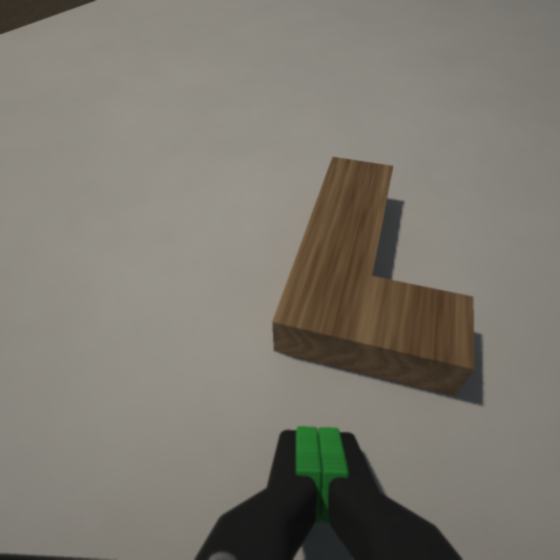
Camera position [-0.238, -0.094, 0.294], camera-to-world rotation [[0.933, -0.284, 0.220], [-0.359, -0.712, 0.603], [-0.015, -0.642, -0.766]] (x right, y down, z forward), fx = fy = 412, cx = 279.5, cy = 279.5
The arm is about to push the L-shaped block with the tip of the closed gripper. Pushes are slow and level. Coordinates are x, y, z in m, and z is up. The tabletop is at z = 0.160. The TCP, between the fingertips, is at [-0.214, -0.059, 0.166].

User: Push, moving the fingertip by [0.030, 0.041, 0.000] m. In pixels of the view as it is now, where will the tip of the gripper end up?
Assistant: [345, 314]

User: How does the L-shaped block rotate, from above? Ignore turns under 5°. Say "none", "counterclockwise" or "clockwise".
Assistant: none

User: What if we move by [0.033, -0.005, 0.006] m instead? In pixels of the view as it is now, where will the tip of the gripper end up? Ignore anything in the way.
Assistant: [426, 417]
